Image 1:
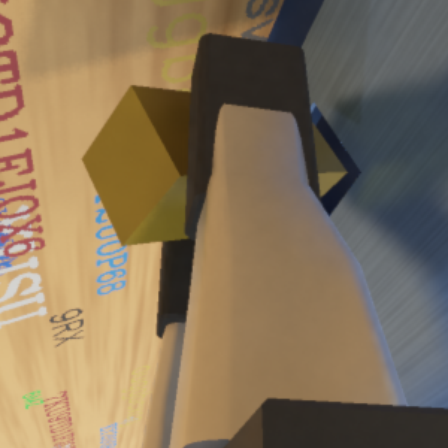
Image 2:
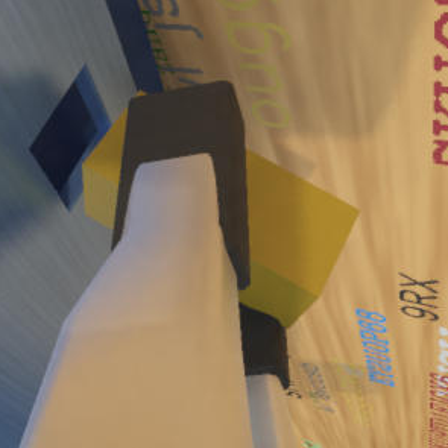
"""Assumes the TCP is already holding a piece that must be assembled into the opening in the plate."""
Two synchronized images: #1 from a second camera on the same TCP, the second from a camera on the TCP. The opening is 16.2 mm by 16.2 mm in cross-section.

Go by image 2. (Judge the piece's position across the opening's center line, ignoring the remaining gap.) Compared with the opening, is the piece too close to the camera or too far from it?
Too far
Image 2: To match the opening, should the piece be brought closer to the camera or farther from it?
Closer
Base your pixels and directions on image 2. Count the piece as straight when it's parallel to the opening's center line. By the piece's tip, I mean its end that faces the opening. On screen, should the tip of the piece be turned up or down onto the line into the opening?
down
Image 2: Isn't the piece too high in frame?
No
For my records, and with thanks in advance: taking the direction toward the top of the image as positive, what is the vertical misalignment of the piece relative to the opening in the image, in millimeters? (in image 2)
-0.7 mm
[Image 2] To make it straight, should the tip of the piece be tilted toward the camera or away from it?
The tip should be tilted 12° away from the camera.
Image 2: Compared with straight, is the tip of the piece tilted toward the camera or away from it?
The tip is tilted 12° toward the camera.
